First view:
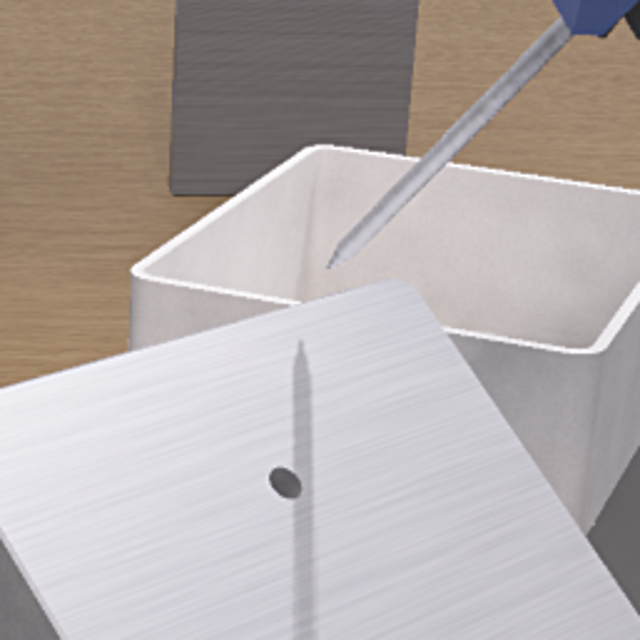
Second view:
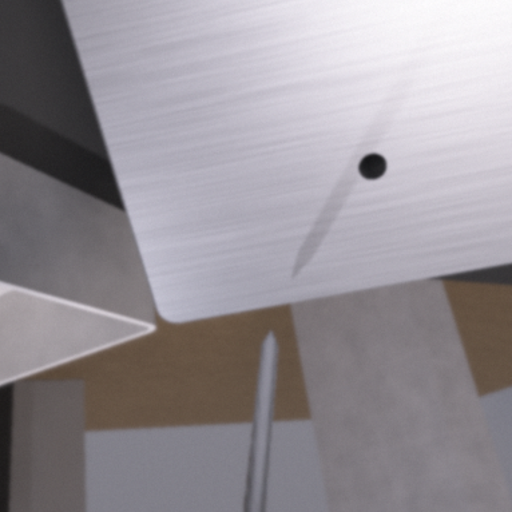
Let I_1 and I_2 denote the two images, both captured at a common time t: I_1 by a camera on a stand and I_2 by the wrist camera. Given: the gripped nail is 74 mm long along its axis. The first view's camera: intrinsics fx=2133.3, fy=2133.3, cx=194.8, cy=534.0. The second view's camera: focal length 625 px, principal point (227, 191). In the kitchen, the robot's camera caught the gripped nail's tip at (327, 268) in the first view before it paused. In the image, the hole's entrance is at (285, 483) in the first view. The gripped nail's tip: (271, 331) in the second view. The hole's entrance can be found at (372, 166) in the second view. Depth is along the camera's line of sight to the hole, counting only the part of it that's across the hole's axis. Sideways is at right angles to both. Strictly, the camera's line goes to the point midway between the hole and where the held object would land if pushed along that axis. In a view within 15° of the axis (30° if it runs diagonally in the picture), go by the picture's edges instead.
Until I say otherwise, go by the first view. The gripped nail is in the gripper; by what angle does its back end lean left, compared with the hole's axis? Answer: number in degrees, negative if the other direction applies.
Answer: -4
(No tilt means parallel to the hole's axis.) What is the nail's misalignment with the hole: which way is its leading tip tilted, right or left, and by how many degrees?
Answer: Left, 4 degrees
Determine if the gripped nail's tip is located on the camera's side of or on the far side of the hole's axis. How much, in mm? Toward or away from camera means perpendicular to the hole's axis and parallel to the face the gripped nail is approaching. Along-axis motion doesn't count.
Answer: Far side, 34.6 mm
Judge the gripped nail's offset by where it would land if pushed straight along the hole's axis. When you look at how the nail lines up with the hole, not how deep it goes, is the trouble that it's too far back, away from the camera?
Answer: Yes
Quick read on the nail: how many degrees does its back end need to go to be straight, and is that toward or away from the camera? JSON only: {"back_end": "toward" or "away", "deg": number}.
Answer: {"back_end": "toward", "deg": 6}
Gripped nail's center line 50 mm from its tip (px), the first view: (537, 56)
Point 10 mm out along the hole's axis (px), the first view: (319, 446)
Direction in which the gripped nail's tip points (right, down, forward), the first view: [-0.55, 0.51, 0.66]
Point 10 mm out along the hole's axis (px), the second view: (384, 186)
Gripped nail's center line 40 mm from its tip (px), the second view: (255, 496)
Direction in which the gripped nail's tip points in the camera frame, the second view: [0.12, -0.40, 0.91]
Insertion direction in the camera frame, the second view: [0.00, -0.40, 0.92]
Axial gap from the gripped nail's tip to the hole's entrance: 7.3 mm
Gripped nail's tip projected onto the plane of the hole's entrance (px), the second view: (269, 311)
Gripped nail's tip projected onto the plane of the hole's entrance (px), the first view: (304, 295)
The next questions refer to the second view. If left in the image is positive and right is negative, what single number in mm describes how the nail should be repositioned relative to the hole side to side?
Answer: -28.2 mm
